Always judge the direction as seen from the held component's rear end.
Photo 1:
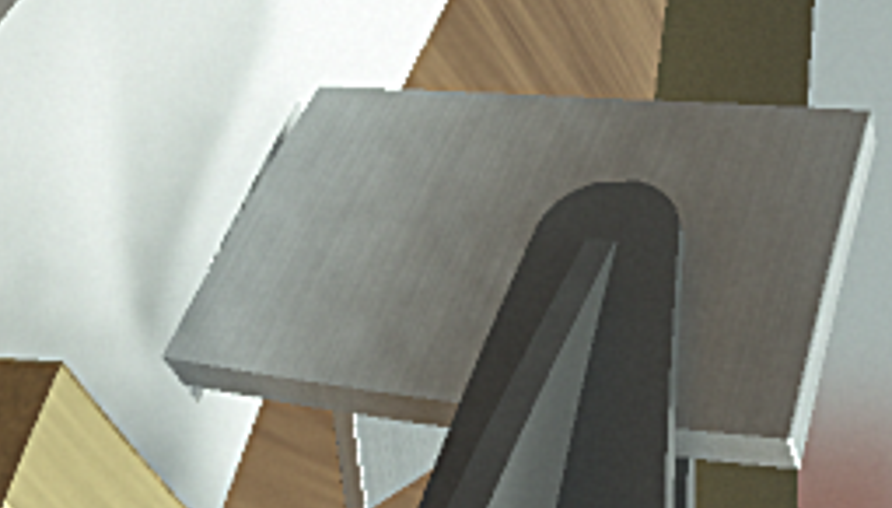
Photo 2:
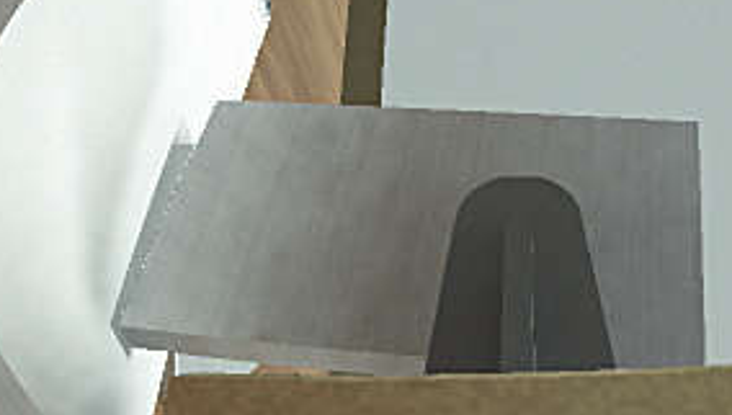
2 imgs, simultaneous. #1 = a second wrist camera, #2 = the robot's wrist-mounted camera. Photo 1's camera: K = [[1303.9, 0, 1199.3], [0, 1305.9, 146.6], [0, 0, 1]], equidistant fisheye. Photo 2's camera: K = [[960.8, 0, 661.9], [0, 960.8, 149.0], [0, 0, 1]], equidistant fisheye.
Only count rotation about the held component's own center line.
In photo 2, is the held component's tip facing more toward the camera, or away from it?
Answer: Away
